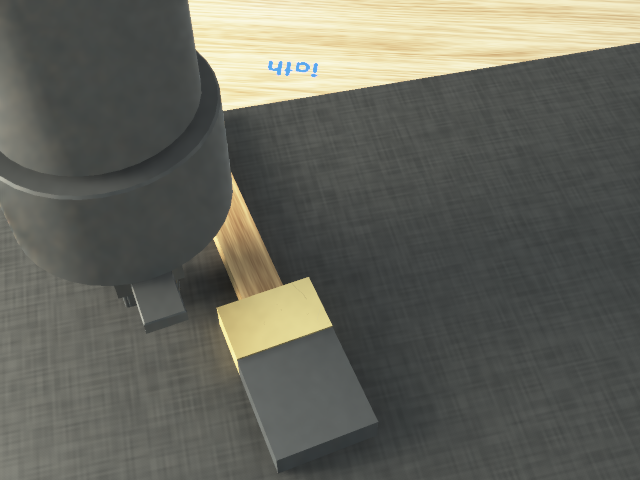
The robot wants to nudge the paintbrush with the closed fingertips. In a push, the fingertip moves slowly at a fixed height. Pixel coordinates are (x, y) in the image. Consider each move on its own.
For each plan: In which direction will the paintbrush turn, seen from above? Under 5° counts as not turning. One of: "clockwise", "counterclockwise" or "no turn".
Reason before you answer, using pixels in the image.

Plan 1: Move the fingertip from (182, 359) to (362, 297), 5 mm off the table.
Center of mass: (258, 288)
Looking along the push, its line passes 20 mm right of the center of mass.
Pushing on the right turns it counterclockwise.
Answer: counterclockwise

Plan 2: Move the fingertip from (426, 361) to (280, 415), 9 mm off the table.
Center of mass: (258, 288)
Looking along the push, its line passes 60 mm left of the center of mass.
Pushing on the left turns it clockwise.
Answer: clockwise
